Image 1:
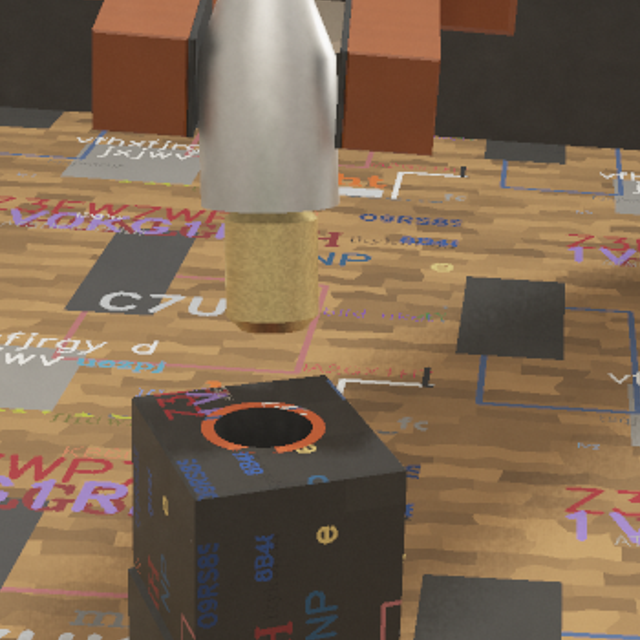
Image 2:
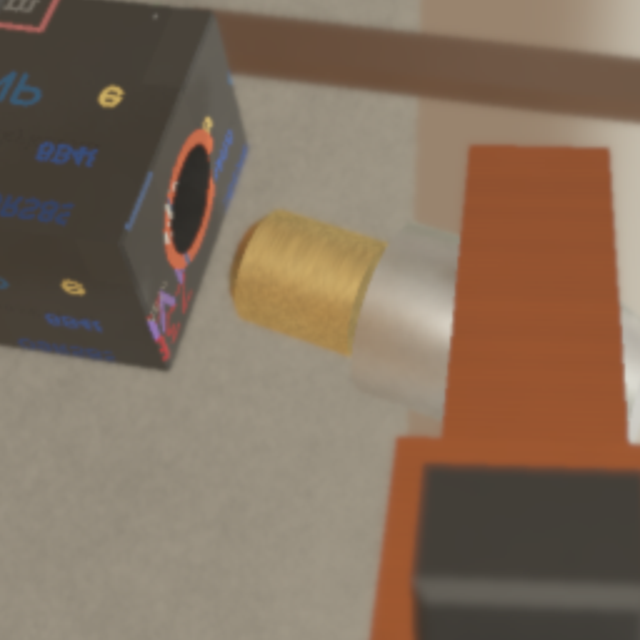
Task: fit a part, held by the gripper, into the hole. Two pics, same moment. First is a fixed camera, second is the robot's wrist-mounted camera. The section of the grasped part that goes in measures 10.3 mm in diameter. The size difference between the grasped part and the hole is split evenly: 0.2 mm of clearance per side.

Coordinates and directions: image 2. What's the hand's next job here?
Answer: Swing the part's rear end 9.1 degrees up in the image and 6.9 degrees away from the camera, pivoting on its tip. Move the part 5 mm up in the image and 7 mm away from the camera. Then guide it straight in.
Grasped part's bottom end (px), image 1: (273, 328)
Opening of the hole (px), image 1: (263, 427)
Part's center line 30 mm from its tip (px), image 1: (267, 59)
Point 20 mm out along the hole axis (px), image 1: (266, 256)
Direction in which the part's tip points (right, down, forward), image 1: [-0.01, 0.99, 0.17]
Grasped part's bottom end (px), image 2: (248, 259)
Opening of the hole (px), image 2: (190, 198)
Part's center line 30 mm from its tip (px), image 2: (561, 363)
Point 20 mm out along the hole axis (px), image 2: (392, 225)
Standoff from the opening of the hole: 9 mm
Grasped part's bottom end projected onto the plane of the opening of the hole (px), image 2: (158, 246)
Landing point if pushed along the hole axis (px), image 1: (271, 397)
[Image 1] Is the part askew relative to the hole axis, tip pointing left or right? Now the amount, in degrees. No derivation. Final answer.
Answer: Right, 2.2 degrees
